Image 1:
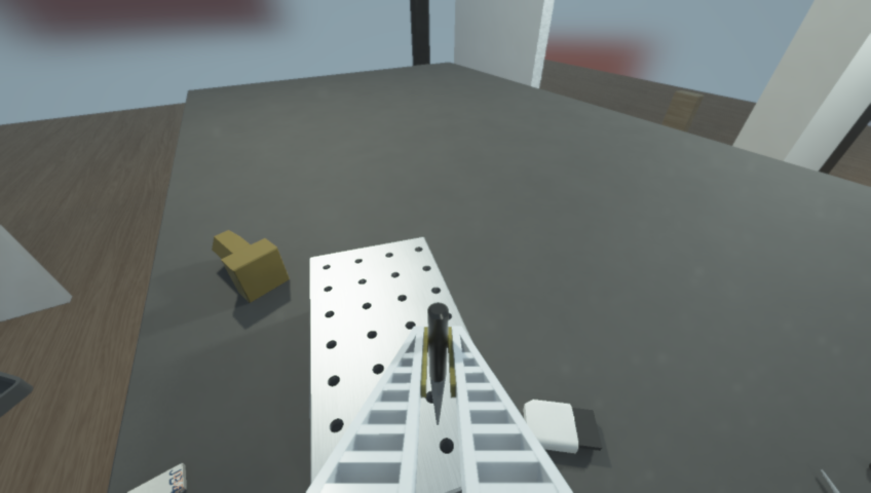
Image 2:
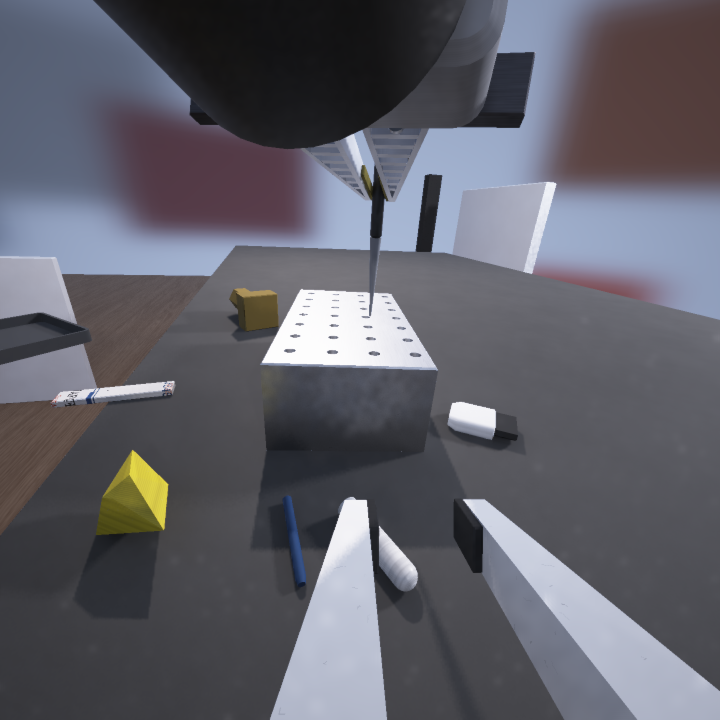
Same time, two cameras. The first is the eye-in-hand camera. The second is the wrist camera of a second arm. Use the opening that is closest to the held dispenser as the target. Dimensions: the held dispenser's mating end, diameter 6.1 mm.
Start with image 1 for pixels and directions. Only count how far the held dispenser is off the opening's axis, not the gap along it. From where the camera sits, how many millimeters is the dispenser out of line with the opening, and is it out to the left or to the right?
4 mm, to the left
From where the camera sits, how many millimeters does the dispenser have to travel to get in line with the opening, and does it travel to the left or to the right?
4 mm, to the right
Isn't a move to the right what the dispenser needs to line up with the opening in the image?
Yes
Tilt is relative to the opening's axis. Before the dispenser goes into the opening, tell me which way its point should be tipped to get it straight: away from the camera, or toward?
Toward
